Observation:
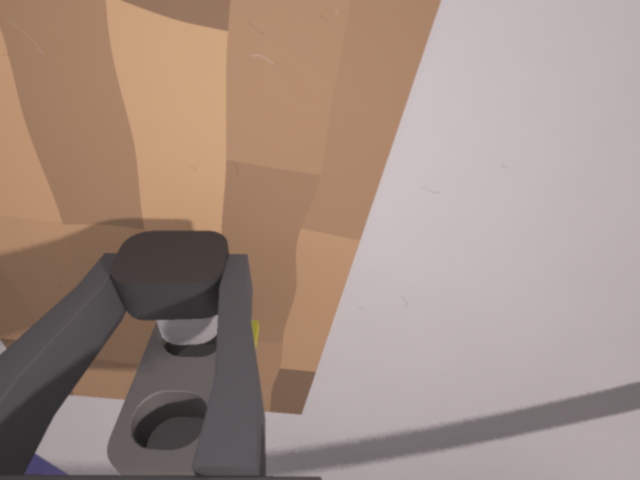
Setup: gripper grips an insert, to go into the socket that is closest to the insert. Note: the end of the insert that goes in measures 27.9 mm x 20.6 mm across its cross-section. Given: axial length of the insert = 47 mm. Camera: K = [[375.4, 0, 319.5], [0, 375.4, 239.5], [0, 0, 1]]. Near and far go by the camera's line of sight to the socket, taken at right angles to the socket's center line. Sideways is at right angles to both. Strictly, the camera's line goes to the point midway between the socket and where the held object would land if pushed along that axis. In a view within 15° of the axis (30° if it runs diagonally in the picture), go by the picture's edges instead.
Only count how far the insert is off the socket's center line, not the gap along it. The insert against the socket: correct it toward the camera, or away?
away

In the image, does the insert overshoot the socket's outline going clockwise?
No.

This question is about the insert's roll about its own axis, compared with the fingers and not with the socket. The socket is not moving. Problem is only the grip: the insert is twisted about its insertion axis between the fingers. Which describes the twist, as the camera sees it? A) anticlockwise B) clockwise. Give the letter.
A

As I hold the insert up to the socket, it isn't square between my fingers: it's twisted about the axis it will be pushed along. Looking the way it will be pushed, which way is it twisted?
Counterclockwise
